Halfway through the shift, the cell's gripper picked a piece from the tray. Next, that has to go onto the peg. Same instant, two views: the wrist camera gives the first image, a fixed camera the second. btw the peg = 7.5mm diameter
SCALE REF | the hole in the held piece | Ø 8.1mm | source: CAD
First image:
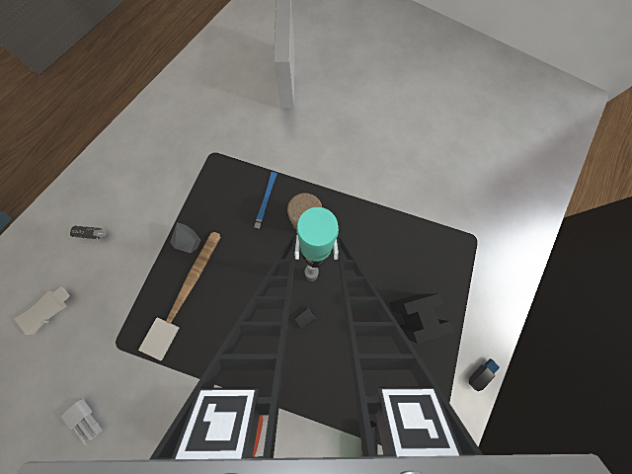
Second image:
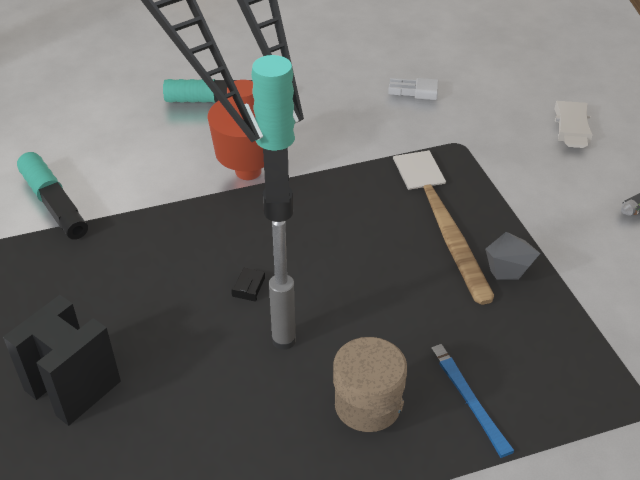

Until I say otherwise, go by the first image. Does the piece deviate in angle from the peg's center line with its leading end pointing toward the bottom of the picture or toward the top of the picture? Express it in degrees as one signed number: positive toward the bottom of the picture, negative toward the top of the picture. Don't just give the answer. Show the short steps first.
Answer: Leading end at (315, 258)
50 mm back along its center line: (316, 245)
If it were straight, that would be at (316, 245)
The difference has a component of 0.0 px toward the bottom of the picture
At about 1.55 px/mm, that's 0.0 / 1.55 = 0.0 mm
Its tail end leans asin(0.0 / 50) = 0° that way
So: 0
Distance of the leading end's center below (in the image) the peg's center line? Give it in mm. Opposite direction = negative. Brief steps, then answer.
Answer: Leading end at (315, 258), peg at (311, 265)
Gap along the axis ≈ 9.9 mm
Pushed straight on, it lands at (314, 259)
Its miss has a component of 5.3 px toward the top of the picture
Scale that way ≈ 1.14 px/mm
Offset = 5.3 / 1.14 = 4.6 mm
So: -4.6
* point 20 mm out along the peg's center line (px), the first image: (311, 261)
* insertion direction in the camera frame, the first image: [-0.03, 0.24, 0.97]
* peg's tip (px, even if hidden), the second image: (278, 218)
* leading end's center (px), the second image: (278, 212)
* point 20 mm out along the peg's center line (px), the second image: (277, 191)
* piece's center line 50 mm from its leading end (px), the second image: (275, 139)
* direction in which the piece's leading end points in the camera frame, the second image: [0.00, 0.72, 0.70]
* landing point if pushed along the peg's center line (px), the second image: (279, 225)
